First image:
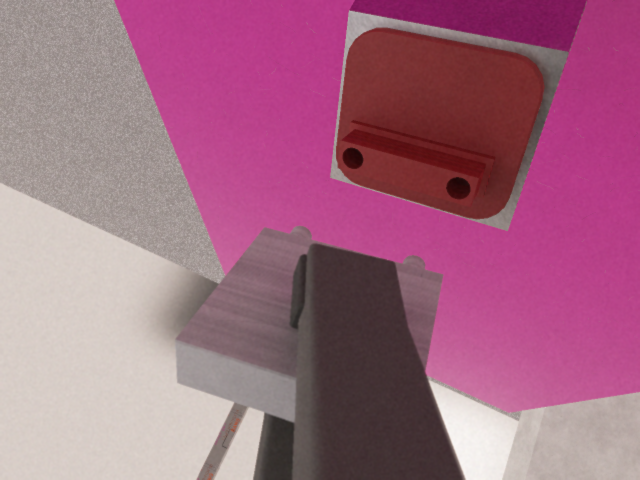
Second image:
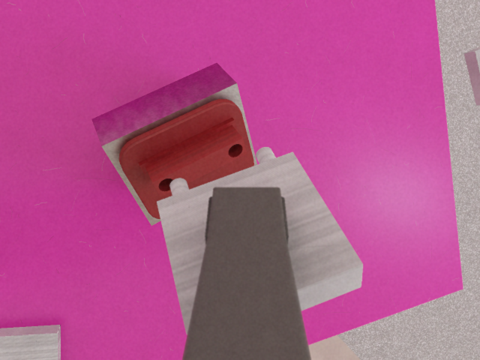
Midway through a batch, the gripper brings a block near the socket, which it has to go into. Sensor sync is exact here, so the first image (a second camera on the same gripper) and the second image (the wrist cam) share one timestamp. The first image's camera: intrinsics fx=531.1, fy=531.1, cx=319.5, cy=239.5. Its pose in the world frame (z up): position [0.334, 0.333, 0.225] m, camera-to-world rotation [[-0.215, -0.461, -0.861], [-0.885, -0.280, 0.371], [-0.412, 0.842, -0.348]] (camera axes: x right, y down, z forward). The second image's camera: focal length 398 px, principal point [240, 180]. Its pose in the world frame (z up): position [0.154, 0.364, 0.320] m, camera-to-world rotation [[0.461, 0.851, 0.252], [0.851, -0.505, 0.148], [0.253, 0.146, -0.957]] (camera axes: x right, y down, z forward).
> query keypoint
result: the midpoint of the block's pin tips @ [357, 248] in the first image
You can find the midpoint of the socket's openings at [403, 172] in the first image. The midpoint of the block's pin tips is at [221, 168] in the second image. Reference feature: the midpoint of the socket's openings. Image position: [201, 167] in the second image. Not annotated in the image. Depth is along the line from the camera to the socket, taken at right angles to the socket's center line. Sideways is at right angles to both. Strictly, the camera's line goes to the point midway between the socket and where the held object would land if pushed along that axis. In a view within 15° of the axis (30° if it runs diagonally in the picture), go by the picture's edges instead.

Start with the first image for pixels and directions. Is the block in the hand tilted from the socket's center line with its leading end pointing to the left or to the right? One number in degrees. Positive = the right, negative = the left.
-7
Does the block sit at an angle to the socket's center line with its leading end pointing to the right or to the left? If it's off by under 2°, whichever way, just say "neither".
left
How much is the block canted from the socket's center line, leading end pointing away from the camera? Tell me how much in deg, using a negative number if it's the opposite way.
5
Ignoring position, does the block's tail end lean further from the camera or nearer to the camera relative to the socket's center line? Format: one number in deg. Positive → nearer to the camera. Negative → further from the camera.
5
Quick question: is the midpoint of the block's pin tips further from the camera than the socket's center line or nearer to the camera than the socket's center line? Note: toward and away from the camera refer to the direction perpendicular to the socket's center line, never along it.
further
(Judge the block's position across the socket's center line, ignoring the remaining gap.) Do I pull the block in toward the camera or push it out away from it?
Pull it in toward the camera, 17.7 mm.
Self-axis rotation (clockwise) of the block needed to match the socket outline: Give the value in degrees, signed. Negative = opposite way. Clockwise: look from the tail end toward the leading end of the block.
-1
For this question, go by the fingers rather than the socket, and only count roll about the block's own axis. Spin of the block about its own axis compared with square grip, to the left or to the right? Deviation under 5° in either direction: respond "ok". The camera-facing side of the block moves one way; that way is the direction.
left
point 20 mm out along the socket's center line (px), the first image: [382, 197]
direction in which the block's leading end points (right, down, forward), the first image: [0.29, -0.49, 0.82]
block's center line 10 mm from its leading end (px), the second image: [228, 184]
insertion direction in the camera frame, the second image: [-0.43, -0.60, 0.67]
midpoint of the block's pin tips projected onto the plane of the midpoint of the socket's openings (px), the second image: [199, 136]
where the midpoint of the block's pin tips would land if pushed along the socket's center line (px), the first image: [383, 215]
